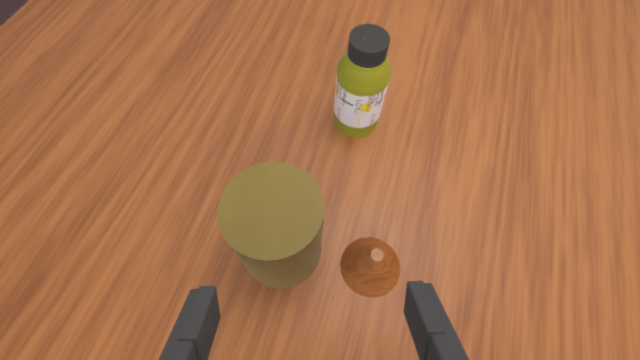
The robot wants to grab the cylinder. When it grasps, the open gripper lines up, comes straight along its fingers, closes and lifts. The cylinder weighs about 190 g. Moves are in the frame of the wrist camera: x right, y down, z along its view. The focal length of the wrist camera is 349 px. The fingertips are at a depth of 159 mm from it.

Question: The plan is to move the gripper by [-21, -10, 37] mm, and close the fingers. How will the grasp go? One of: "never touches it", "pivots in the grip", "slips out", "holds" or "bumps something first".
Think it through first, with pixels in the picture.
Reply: Open fingertips: [199, 260] and [351, 257]
Their height above the table: 61 mm
Way in: clear.
The fingers overlap it by 14 mm from their tips.
They meet a corner or a slope.
That's too steep for friction to hold.
Answer: slips out

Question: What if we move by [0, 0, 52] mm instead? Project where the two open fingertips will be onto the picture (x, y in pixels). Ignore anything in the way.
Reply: [243, 271] and [384, 268]

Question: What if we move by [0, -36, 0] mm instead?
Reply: [218, 222] and [404, 218]

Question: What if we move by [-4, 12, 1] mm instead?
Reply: [211, 326] and [396, 320]

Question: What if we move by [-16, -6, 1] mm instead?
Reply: [183, 286] and [368, 282]

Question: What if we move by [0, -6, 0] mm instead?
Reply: [218, 288] and [404, 283]

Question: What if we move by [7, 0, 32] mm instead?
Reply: [248, 281] and [403, 277]

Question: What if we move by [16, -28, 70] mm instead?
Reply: [273, 221] and [403, 218]
